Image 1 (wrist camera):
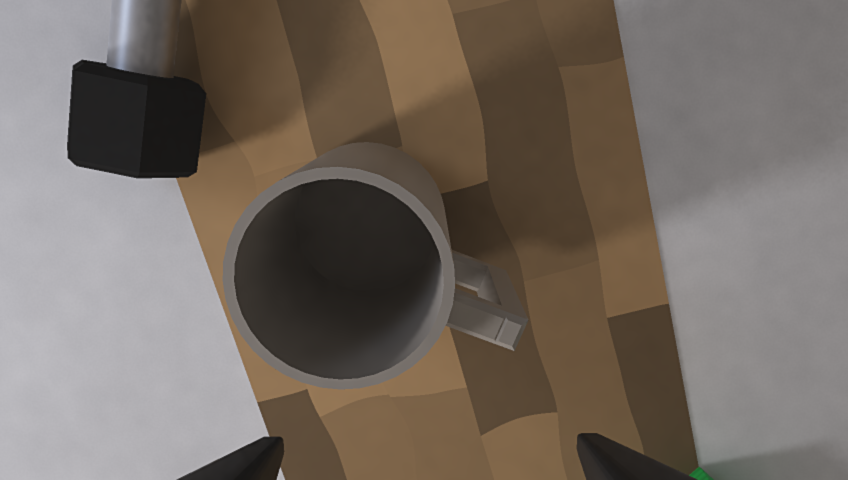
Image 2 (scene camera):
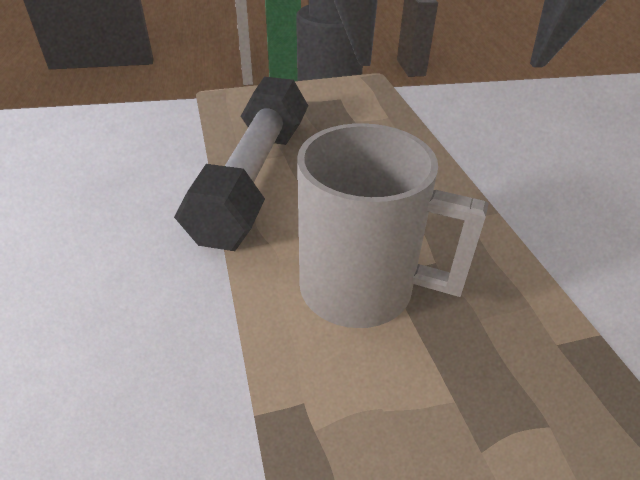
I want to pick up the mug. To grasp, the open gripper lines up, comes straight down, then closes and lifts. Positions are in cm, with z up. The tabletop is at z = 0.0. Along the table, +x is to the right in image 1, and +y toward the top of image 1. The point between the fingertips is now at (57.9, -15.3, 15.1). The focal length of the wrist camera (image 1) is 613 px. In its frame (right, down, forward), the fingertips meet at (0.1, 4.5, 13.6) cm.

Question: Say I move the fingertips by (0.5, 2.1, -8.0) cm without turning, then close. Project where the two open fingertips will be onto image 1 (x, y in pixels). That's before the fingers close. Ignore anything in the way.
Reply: (347, 260) and (538, 257)

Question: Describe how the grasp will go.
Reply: It's held firmly, and lifts cleanly.

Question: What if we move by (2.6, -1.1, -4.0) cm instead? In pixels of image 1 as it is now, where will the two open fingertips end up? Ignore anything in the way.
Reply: (406, 402) and (632, 400)

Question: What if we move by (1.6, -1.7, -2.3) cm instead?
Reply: (367, 455) and (613, 452)

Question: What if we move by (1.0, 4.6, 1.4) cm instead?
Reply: (307, 263) and (665, 258)

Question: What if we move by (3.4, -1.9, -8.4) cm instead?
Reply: (432, 364) and (612, 362)

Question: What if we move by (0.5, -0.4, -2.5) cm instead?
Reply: (325, 406) and (573, 403)

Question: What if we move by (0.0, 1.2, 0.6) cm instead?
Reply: (272, 410) and (586, 406)

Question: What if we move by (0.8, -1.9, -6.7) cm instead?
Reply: (356, 384) and (550, 381)
